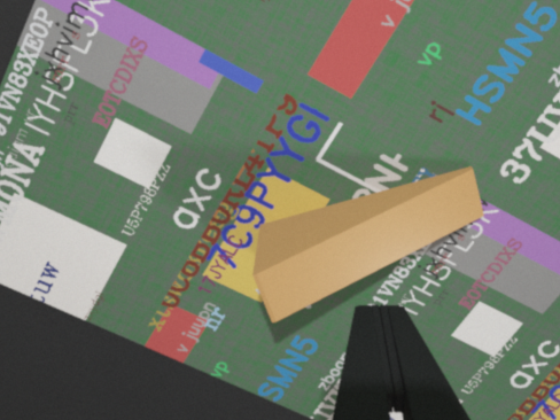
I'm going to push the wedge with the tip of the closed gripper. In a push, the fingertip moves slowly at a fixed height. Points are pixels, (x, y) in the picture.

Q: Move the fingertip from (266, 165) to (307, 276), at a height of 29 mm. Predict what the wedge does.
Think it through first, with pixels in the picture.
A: In the picture, it goes mostly down.
The center of mass is at (342, 242). Projected to the push's height, it's at (343, 259).
The push's line passes left of the center of mass.
Pushing down, left of the center of mass, turns it counterclockwise.
Answer: It slides, and turns counterclockwise by about 20° (seen from above).
